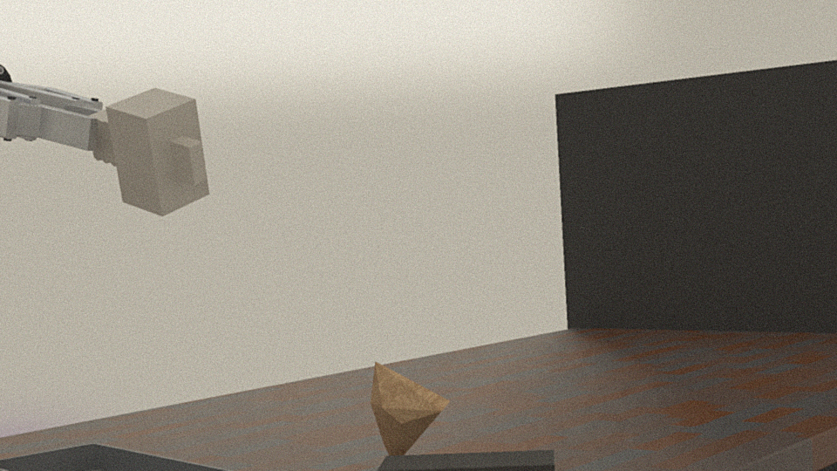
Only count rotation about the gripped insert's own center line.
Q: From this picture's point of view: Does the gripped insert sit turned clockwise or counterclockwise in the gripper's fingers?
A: Counterclockwise
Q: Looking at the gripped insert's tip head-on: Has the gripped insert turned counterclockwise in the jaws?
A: Yes
